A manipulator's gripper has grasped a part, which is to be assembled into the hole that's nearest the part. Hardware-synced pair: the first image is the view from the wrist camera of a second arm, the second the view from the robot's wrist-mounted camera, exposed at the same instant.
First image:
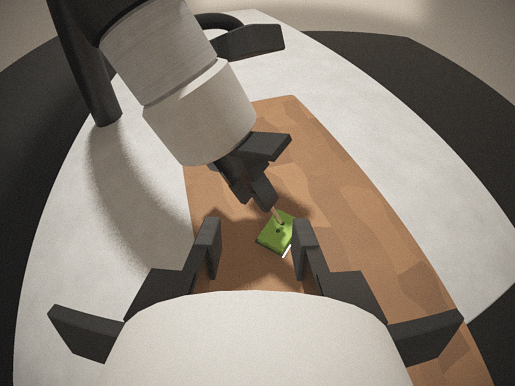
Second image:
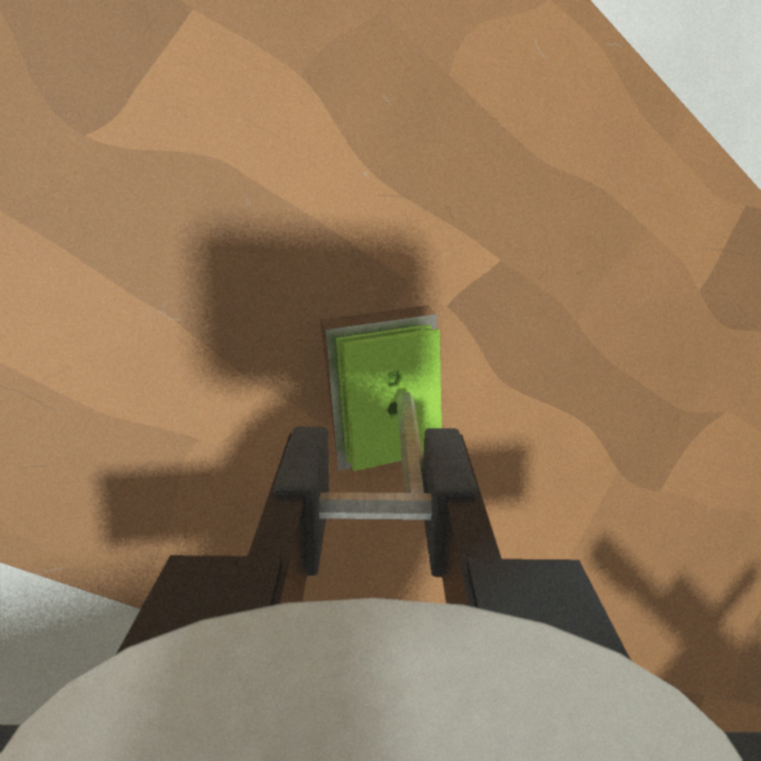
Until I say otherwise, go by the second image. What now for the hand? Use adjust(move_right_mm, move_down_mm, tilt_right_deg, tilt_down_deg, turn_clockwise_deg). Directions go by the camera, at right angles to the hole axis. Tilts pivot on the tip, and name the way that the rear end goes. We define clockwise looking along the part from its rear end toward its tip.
adjust(-0.2, -3.4, 21, -3, -4)
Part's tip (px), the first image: (280, 222)
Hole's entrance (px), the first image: (282, 223)
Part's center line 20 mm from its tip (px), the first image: (273, 210)
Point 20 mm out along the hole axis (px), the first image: (281, 214)
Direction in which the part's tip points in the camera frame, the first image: [0.43, 0.65, 0.63]
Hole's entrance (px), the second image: (394, 379)
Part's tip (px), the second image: (405, 398)
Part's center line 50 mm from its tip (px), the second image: (416, 493)
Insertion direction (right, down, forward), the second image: [-0.35, -0.28, 0.89]
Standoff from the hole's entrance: 8 mm
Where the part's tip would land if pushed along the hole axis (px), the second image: (394, 390)
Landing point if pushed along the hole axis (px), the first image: (280, 226)

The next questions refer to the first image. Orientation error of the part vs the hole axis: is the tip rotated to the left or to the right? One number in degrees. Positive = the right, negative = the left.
+17

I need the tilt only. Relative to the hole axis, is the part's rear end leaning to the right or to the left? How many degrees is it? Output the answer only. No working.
Left, 17°
